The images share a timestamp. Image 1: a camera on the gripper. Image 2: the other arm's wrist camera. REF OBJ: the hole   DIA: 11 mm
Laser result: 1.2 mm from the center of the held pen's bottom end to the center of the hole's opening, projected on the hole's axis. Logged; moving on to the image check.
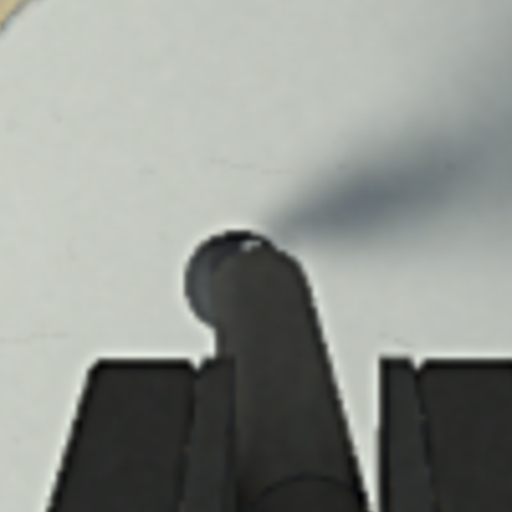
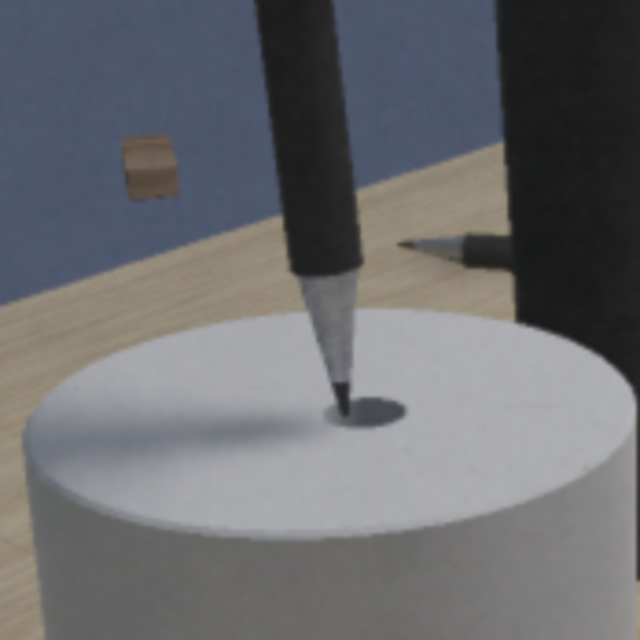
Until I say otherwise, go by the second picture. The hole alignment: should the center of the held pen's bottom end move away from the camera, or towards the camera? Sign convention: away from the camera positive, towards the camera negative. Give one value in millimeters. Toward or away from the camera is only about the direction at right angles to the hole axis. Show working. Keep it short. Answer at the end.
The second picture: leading end at (345, 416), hole at (364, 412)
The first picture: leading end at (250, 243), hole at (237, 282)
Let g be the gap along the axis, d the offset away from the second picture's camera, and s the offset to the right in the second picture
s ≈ -2.6 mm
In the second picture it looks -0.3 mm out along the axis: 0.93 g + 0.36 d = -0.3
In the first picture it looks -4.0 mm out along the axis: 0.26 g + 0.9 d + 0.36 s = -4.0
Solving: g = 1.1 mm, d = -3.7 mm
Answer: 3.7

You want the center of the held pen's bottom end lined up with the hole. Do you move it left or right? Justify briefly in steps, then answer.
Leading end at (345, 416), hole at (364, 412)
Gap along the axis ≈ 1.2 mm
Pushed straight in, it lands at (345, 424)
Its miss has a component of 19.9 px left
Scale that way ≈ 7.76 px/mm
Offset = 19.9 / 7.76 = 2.6 mm
Answer: right

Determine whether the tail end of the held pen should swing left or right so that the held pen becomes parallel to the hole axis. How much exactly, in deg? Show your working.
Leading end at (345, 416)
30 mm back along its center line: (317, 189)
If it were straight, that would be at (331, 188)
The difference has a component of 14.8 px left
At about 8.16 px/mm, that's 14.8 / 8.16 = 1.8 mm
Its tail end leans asin(1.8 / 30) = 3° that way, so its leading end points right
Answer: right, 3°
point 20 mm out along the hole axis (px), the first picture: (233, 339)
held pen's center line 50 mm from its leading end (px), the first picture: (279, 393)
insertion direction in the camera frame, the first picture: [-0.01, -0.17, 0.99]
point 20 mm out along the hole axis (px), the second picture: (356, 265)
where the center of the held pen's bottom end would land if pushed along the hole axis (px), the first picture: (250, 240)
